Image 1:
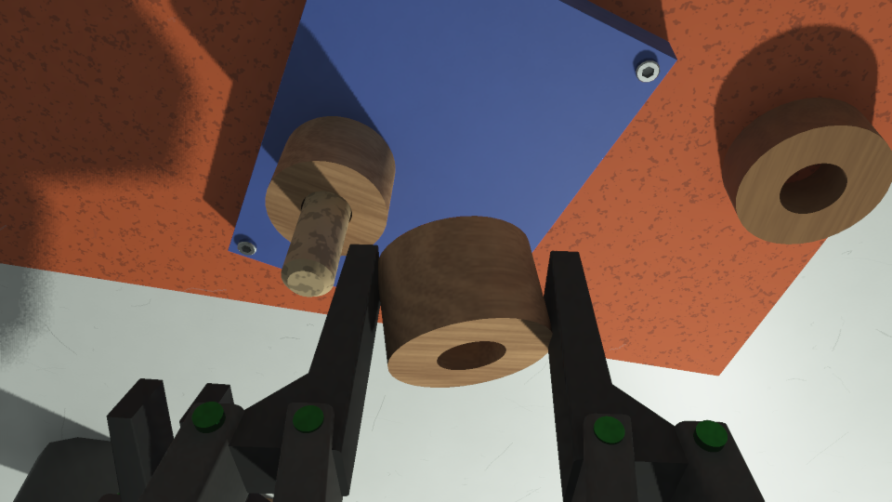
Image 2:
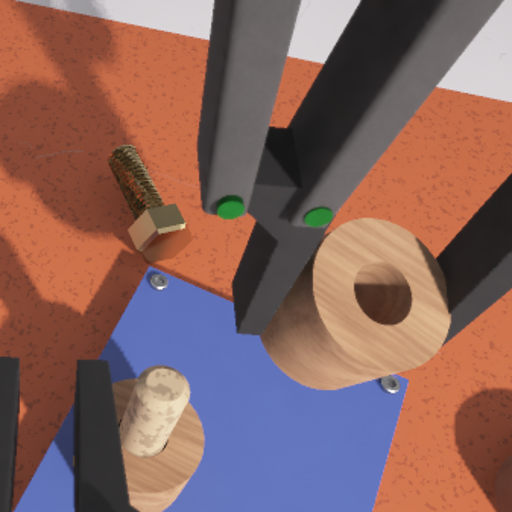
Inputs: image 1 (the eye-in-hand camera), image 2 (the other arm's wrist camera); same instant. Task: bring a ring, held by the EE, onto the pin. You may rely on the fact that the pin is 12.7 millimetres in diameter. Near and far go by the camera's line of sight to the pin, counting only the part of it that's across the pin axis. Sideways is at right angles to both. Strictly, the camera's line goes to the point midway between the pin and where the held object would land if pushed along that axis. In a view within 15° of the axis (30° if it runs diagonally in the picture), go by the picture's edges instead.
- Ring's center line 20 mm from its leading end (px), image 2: [376, 295]
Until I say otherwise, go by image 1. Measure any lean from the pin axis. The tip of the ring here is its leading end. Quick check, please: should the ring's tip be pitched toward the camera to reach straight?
No
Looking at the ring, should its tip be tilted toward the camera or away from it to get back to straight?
away
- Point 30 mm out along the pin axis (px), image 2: [197, 312]
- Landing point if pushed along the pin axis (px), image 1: [454, 238]
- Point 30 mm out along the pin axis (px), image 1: [275, 389]
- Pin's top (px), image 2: [165, 384]
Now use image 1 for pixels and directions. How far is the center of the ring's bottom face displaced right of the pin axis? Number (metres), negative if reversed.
0.0313
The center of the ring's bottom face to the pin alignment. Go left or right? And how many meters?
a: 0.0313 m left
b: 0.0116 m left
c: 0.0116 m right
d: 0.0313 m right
a
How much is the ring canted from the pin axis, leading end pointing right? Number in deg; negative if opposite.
-14
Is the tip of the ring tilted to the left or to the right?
The tip is tilted to the left.
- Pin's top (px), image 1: [305, 284]
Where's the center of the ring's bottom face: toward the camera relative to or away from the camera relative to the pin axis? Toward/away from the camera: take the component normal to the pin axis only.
Toward
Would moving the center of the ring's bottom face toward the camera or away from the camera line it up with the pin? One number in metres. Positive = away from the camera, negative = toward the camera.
0.0224
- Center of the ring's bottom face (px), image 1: [453, 259]
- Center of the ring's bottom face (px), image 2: [317, 321]
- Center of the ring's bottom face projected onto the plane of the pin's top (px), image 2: [306, 337]
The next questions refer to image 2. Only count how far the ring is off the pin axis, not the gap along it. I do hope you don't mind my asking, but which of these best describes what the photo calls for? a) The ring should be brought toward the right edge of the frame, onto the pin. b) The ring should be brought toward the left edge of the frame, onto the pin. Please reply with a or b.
b
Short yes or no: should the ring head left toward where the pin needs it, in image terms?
Yes
